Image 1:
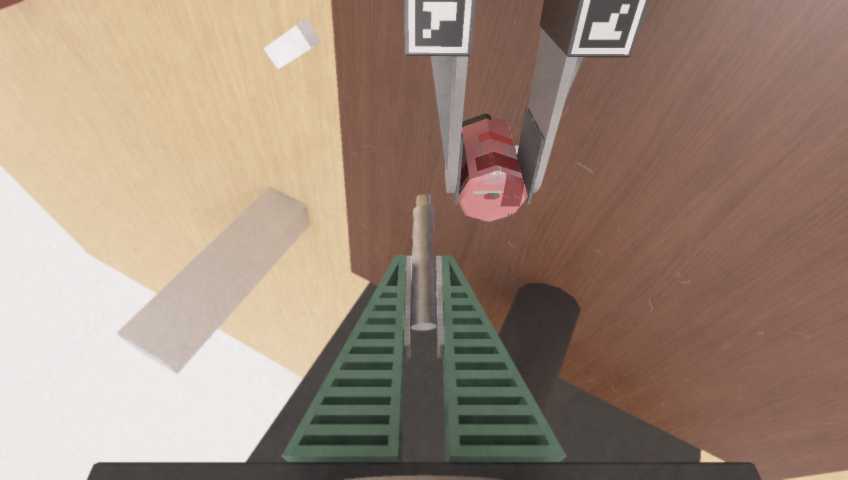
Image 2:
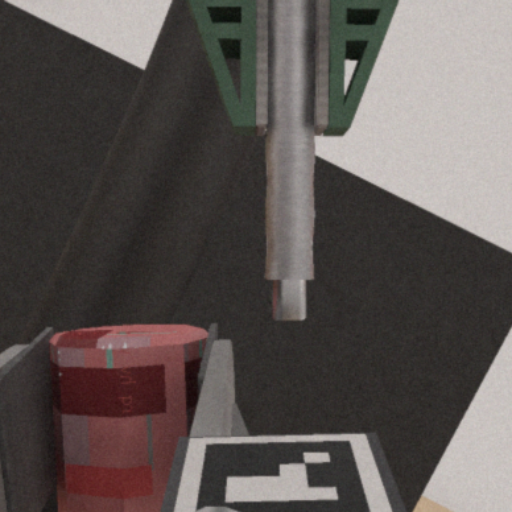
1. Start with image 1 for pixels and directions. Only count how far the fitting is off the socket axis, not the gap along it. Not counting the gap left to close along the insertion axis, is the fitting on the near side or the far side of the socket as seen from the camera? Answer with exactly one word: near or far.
near
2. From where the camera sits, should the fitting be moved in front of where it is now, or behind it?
behind
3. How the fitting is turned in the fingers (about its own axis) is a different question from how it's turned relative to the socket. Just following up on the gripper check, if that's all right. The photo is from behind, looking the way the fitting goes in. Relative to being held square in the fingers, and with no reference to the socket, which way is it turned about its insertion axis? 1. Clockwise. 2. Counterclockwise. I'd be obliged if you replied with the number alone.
2
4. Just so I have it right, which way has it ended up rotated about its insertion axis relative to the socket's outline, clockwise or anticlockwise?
Anticlockwise
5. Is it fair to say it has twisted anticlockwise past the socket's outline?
Yes
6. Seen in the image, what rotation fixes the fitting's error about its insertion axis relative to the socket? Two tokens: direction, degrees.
clockwise 12
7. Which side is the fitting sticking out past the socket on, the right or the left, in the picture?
left
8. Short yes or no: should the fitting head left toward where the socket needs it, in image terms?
No
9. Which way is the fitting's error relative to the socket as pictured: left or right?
Left
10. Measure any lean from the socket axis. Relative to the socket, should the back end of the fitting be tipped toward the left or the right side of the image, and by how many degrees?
Toward the right side, 2 degrees
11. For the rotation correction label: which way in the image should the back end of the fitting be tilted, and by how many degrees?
Right, 2°
